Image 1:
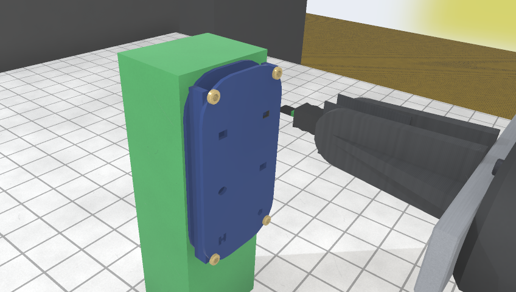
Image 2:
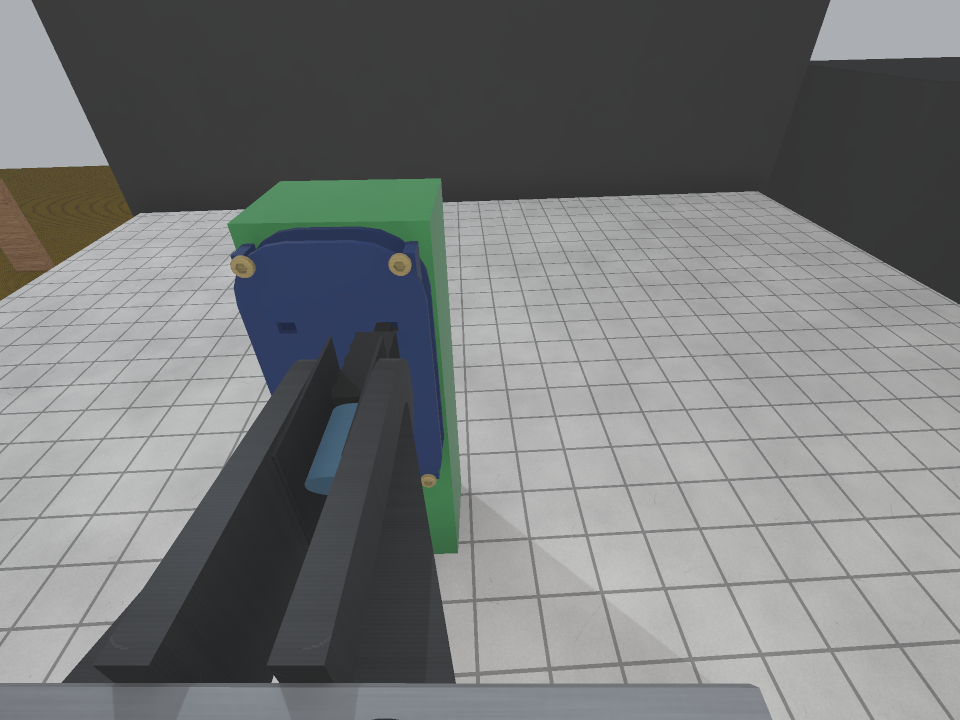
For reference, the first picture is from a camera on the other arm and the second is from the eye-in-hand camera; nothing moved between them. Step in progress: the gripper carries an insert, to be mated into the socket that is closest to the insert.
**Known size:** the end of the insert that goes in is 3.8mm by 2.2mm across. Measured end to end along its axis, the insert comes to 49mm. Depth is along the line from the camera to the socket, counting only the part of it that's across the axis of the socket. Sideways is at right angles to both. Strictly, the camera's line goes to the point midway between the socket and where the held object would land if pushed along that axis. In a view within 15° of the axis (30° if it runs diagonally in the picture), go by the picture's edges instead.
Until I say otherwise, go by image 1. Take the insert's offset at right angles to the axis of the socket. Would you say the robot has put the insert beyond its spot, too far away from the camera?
No

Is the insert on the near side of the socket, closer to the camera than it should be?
Yes

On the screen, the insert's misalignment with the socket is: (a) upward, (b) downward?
(a) upward

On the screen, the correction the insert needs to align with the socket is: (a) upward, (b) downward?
(b) downward
